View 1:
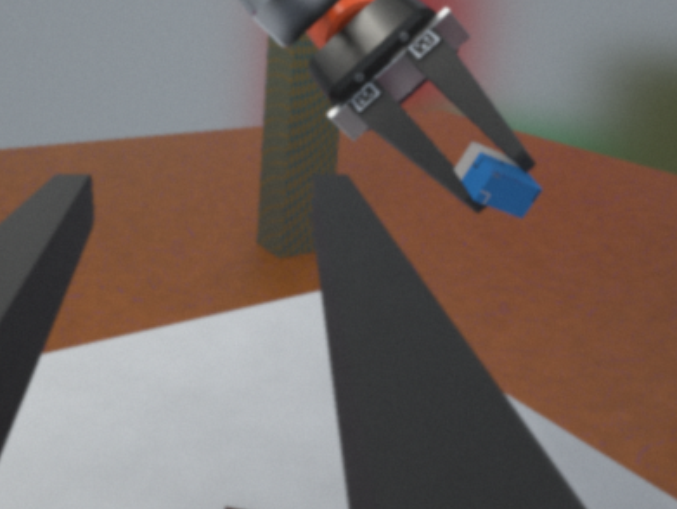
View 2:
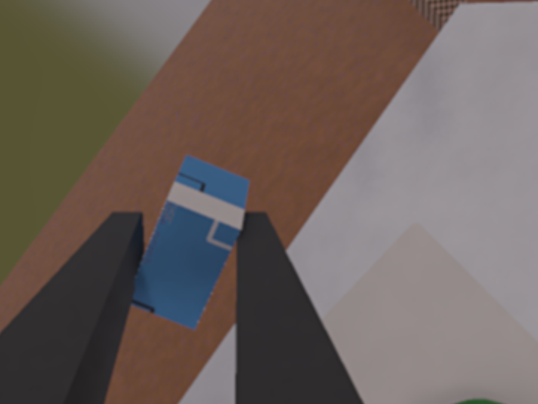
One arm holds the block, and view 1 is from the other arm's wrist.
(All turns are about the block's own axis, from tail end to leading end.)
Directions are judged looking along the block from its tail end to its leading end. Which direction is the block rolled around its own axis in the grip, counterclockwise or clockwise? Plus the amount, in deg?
clockwise, 22°
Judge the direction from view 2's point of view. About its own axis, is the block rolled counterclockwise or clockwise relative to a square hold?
clockwise
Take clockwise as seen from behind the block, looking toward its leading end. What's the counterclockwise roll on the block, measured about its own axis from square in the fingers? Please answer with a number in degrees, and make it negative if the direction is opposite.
-22
